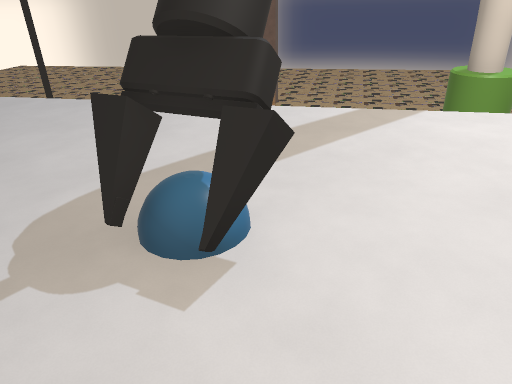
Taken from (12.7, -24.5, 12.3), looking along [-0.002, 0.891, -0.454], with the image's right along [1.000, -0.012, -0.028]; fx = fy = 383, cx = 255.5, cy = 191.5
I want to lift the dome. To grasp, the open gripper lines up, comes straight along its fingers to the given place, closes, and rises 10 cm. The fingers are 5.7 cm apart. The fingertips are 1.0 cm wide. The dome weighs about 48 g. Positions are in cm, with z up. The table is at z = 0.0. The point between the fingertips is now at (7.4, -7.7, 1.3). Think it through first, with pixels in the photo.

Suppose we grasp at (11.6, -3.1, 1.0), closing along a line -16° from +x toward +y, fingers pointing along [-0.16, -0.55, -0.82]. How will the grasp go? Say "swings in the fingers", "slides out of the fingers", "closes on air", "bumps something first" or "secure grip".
Open fingertips: (198, 193) and (284, 202)
Their height above the table: 1.0 cm
Way in: a finger hits the dome at (198, 176).
Answer: bumps something first
